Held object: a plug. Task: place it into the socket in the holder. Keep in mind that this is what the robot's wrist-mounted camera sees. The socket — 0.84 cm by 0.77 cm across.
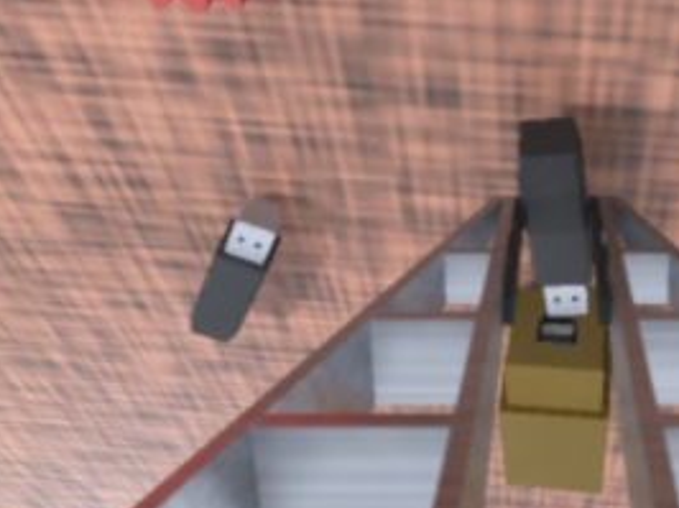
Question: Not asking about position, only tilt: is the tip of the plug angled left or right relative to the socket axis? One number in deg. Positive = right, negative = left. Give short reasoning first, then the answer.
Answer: Tip at (567, 300)
30 mm back along its center line: (555, 204)
If it were straight, that would be at (569, 205)
The difference has a component of 13.6 px left
At about 5.47 px/mm, that's 13.6 / 5.47 = 2.5 mm
Its rear end leans asin(2.5 / 30) = 5° that way, so its tip points right
Final answer: 5
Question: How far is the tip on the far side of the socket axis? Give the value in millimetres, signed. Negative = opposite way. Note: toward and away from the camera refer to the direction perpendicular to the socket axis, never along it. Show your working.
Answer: Tip at (567, 300), socket at (557, 327)
Gap along the axis ≈ 8.1 mm
Pushed straight in, it lands at (567, 322)
Its miss has a component of 4.7 px to the far side
Scale that way ≈ 4.05 px/mm
Offset = 4.7 / 4.05 = 1.2 mm
Final answer: 1.2
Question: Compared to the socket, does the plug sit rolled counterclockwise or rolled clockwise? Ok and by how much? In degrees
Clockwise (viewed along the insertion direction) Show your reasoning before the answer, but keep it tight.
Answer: Across its tip, its midline runs from (548, 301) to (587, 299)
Matched to the socket, that would run from (548, 300) to (587, 301)
So it's rolled about 4° counterclockwise
Final answer: Counterclockwise, 4°
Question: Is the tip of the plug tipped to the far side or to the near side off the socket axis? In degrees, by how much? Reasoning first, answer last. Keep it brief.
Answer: If it were straight, the plug would be seen about 34° from end-on
It's seen about 35° from end-on
Its rear end leans 35 - 34 = 1° to the far side, so its tip points to the near side
Final answer: Near side, 1°
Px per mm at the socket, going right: 4.7
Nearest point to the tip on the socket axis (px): (557, 305)
